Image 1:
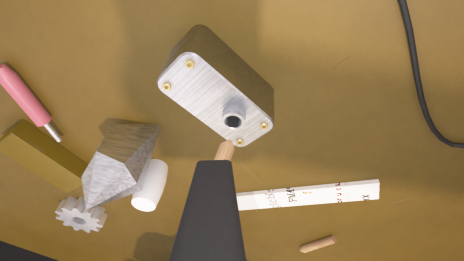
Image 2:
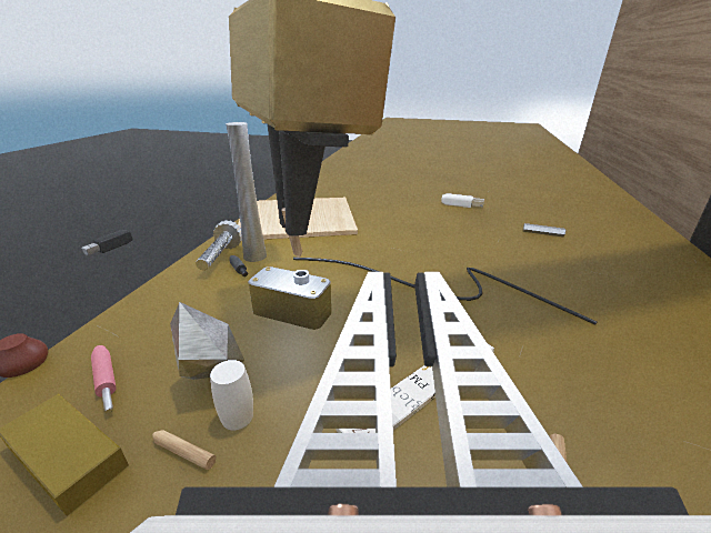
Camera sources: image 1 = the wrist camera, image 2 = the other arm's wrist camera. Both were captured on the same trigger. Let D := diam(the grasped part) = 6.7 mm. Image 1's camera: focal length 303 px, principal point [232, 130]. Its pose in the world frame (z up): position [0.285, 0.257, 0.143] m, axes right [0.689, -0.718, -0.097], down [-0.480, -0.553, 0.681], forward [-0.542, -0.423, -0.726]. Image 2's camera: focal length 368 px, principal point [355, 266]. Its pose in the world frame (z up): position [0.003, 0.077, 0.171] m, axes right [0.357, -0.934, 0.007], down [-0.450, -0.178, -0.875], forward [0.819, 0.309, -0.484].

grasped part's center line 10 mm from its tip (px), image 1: [223, 157]
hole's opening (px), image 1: [233, 122]
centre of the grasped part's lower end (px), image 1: [229, 141]
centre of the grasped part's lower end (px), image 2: [299, 257]
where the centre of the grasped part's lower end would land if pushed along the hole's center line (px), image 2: [300, 273]
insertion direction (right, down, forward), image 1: [0.10, -0.68, 0.73]
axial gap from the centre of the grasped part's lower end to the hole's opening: 13.5 mm
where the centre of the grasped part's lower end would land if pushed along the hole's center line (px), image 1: [232, 121]
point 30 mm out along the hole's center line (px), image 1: [226, 171]
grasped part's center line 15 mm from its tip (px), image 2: [294, 238]
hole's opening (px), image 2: [301, 273]
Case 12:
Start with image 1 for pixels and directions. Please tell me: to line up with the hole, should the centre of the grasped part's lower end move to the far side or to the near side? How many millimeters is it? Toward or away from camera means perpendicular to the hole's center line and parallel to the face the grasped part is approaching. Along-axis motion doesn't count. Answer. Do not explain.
far side, 0.6 mm
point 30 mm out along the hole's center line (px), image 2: [298, 236]
